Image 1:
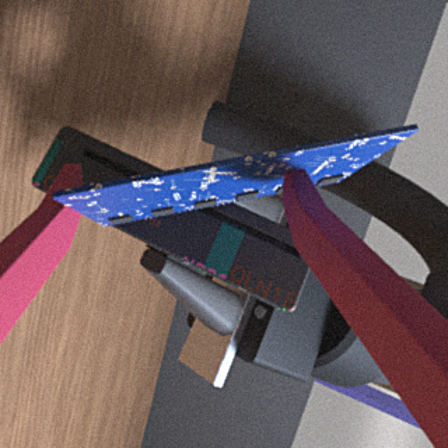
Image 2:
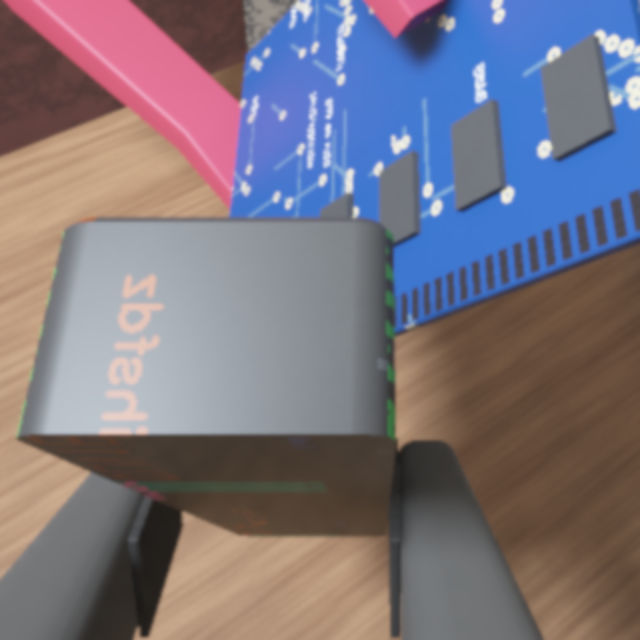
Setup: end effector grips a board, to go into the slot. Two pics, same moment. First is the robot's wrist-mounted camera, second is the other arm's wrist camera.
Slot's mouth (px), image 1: (187, 200)
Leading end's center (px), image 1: (221, 202)
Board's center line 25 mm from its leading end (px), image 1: (226, 190)
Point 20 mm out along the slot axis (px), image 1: (186, 190)
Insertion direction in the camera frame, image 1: [0.03, 0.32, 0.95]
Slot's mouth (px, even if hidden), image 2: (338, 370)
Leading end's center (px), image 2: (372, 343)
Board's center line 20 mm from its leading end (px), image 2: (372, 190)
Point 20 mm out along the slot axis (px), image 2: (341, 228)
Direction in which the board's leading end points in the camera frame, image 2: [0.00, 0.86, -0.51]
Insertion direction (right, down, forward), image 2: [0.00, 0.86, -0.52]
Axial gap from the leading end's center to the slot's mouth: 0.2 mm
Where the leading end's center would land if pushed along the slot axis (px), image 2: (372, 345)
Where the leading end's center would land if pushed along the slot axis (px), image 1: (221, 202)
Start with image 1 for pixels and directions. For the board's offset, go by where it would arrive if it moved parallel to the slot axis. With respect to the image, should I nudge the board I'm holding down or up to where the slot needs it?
up
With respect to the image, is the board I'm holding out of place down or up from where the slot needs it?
down
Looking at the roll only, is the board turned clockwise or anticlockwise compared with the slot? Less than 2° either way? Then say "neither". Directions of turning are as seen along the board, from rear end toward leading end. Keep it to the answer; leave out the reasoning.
Anticlockwise
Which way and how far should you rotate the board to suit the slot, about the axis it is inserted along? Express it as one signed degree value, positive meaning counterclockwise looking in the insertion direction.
-35.8°
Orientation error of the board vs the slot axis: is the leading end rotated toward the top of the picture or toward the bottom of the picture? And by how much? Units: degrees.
0.2° up
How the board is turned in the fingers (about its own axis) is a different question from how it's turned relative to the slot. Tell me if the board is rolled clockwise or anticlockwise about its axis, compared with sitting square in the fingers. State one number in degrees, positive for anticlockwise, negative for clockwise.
10.2
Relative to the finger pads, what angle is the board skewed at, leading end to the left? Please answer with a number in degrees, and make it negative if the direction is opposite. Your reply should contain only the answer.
0.0
